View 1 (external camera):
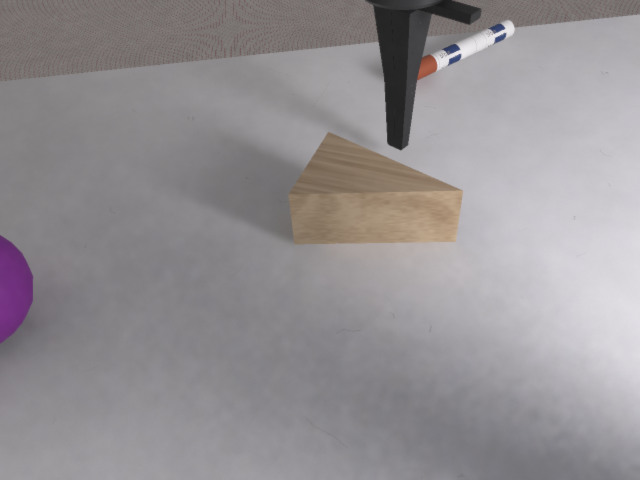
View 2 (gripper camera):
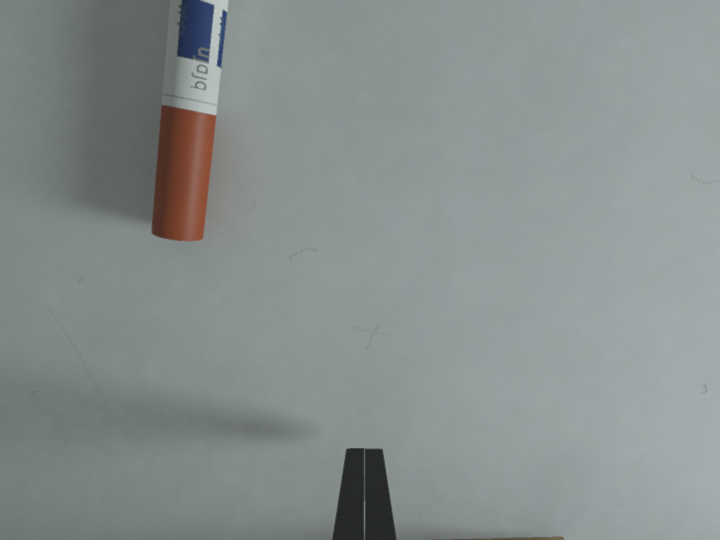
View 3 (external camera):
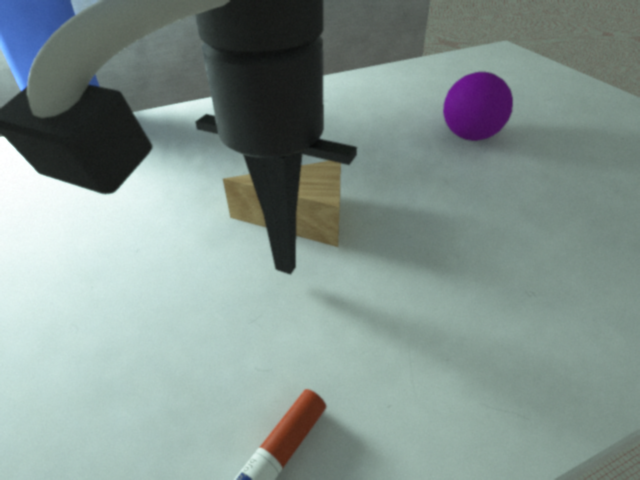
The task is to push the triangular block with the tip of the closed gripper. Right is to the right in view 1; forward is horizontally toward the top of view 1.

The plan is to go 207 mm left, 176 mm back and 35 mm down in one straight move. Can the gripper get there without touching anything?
No.
